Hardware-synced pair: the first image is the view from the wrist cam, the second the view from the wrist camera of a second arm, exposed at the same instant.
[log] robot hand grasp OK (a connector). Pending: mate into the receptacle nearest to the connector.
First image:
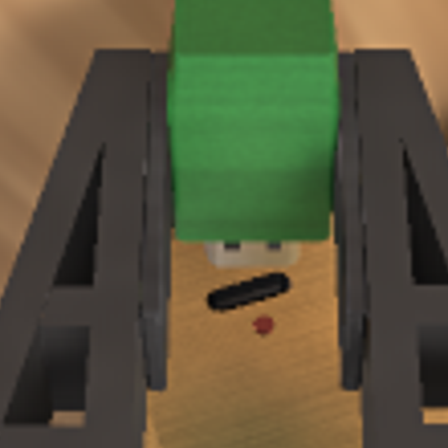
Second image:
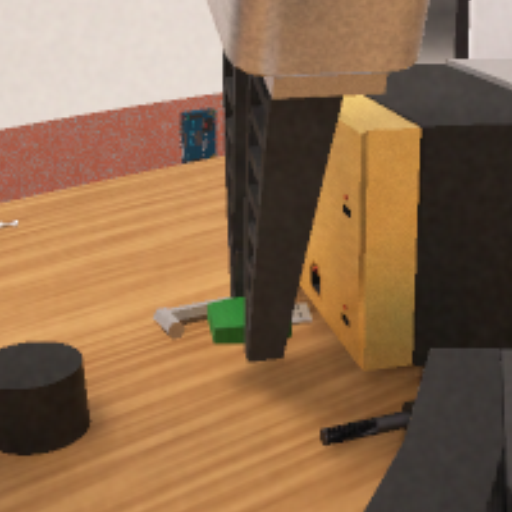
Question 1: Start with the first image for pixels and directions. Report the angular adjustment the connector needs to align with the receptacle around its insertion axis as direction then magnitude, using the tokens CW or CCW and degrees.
CCW 19.7
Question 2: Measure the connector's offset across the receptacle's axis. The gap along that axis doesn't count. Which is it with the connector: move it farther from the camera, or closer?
Move it farther from the camera, 4.2 mm.
